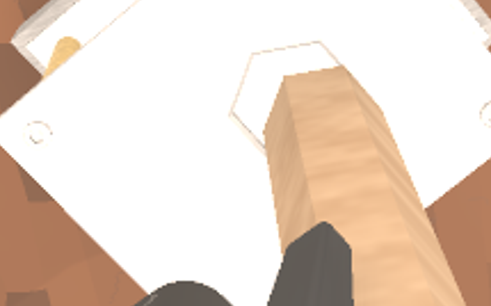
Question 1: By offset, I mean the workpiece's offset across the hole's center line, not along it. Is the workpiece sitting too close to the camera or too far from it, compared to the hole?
Too far

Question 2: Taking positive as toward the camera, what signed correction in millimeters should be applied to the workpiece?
+3 mm

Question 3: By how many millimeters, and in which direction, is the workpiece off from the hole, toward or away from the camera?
3 mm away from the camera

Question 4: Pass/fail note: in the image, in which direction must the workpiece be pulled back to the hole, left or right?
Left

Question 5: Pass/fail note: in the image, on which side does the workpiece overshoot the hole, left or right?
Right

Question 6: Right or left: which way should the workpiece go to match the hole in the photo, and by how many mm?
Left, 3 mm
